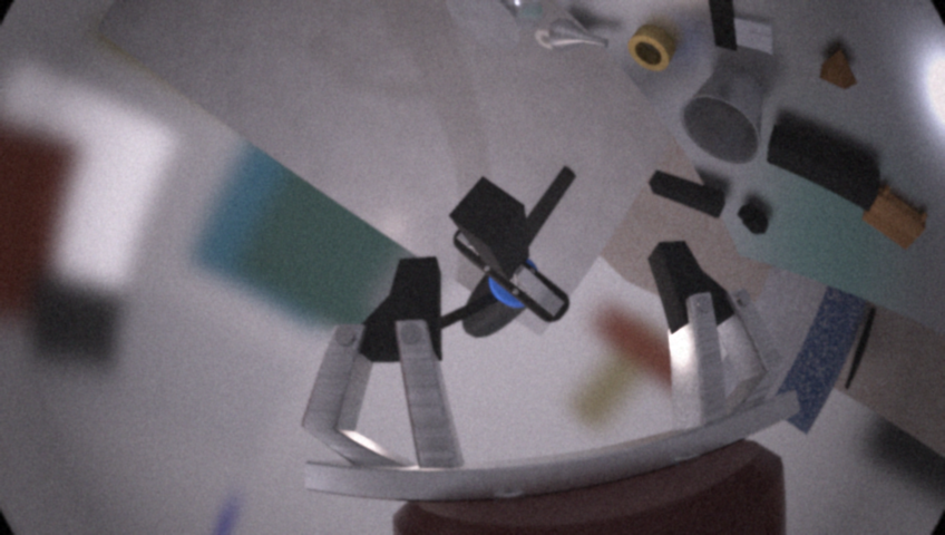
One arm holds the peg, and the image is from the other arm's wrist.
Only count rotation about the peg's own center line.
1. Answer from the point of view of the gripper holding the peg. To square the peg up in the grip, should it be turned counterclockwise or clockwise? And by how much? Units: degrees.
0 degrees

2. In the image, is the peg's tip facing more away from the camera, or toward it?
Toward

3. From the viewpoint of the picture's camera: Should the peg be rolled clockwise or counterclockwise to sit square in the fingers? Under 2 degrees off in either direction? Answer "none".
none

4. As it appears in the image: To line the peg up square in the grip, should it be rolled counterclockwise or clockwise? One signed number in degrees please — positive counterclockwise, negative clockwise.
0
